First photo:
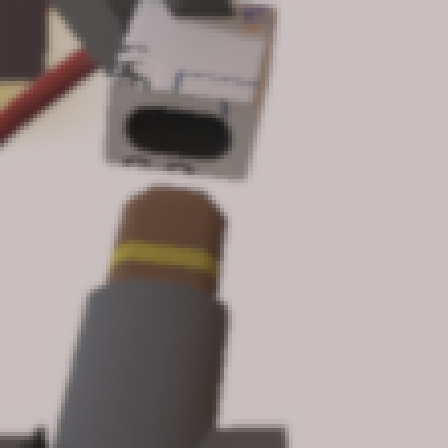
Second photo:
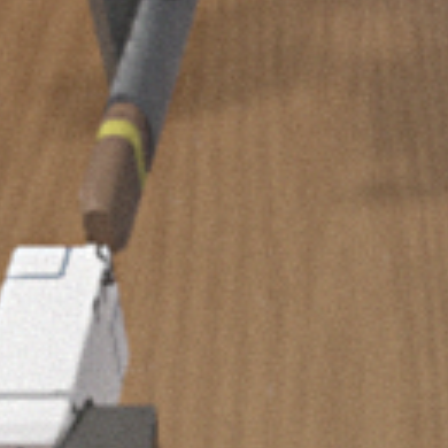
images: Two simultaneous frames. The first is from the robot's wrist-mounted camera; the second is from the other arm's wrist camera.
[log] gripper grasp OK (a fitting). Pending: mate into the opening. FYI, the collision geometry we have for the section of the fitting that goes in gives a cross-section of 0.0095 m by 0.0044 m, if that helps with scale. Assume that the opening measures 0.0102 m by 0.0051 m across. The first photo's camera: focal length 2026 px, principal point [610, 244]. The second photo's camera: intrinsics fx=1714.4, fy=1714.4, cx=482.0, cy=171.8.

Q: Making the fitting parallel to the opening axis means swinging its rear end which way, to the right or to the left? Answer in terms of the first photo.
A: Left
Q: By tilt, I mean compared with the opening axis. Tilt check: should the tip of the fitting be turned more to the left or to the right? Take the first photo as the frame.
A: right
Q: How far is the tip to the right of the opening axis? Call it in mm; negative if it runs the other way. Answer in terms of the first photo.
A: 1.6
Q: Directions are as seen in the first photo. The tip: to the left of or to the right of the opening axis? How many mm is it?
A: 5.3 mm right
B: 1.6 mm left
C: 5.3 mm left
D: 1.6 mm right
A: D
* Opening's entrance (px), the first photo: [178, 133]
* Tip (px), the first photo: [177, 200]
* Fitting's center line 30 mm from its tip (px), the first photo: [144, 389]
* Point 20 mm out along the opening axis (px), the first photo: [147, 237]
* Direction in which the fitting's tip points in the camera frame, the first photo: [-0.09, -0.52, 0.85]
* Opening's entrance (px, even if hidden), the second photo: [73, 304]
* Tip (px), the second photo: [98, 234]
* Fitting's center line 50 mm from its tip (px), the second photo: [170, 3]
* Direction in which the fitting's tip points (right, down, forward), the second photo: [0.01, 0.55, -0.83]
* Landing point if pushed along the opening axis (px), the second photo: [76, 317]
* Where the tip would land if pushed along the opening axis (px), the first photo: [195, 136]
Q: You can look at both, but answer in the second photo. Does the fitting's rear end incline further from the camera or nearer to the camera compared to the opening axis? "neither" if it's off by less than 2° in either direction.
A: Further
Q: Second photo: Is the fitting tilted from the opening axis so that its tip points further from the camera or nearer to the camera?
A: Nearer
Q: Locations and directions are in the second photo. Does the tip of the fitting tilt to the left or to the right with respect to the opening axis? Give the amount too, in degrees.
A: Left, 1°
